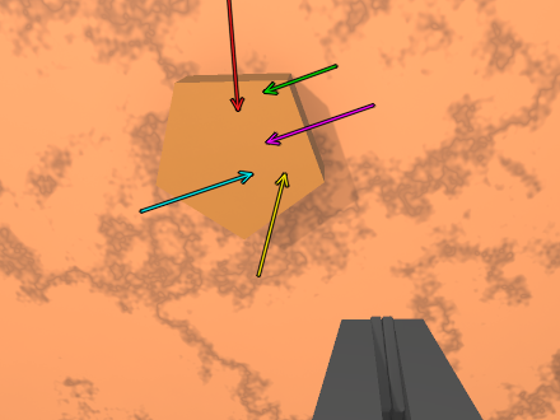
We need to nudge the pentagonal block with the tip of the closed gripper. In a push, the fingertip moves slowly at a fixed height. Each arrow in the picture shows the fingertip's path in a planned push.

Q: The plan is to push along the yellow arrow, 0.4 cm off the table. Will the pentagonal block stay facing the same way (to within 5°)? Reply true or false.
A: false
